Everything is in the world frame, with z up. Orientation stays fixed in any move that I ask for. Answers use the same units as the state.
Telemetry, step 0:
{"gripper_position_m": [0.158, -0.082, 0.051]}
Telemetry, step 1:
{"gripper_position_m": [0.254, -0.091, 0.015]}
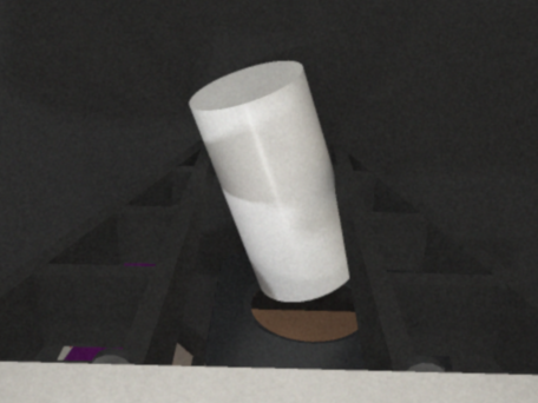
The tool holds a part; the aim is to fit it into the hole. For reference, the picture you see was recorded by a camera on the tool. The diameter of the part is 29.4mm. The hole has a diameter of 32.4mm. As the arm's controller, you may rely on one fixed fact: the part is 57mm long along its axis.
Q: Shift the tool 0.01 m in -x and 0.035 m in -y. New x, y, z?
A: [0.244, -0.126, 0.015]
